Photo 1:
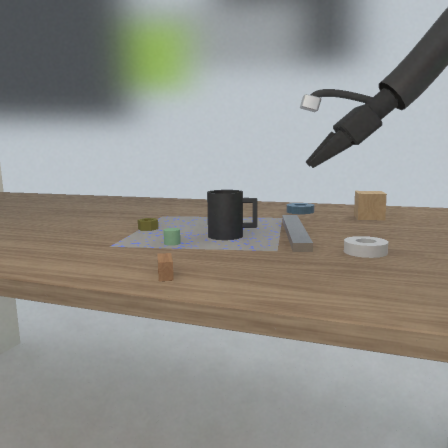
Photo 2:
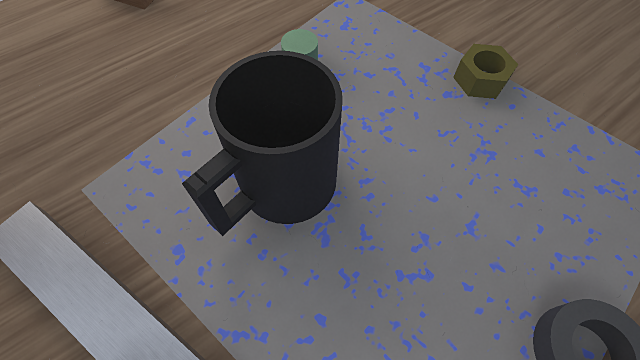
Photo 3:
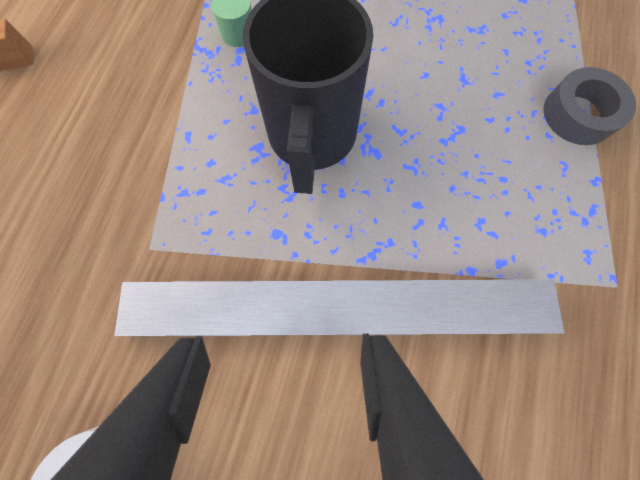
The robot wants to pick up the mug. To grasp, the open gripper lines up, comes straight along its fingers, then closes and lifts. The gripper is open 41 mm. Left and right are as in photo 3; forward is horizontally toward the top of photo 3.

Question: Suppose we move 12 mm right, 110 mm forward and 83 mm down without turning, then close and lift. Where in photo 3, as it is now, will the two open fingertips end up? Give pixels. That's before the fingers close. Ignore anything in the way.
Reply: [289, 146] and [360, 145]

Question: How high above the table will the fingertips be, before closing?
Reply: 52 mm

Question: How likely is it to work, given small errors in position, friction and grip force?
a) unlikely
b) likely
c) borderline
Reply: c
